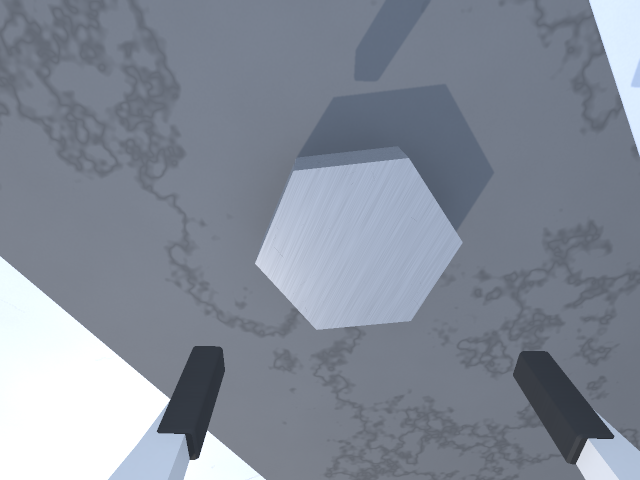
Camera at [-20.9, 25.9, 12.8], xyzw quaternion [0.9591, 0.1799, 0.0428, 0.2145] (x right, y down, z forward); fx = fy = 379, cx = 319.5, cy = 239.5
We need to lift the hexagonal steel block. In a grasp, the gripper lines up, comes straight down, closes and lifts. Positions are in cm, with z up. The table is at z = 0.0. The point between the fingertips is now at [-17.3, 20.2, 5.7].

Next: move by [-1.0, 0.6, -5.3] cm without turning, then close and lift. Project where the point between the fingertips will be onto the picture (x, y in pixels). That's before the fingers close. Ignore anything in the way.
[334, 236]

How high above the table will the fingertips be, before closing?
0.4 cm

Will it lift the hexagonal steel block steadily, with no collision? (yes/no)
no

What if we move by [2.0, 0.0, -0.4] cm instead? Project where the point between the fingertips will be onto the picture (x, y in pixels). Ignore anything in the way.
[437, 370]

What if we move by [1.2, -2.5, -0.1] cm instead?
[370, 434]

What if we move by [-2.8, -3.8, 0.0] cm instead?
[219, 430]
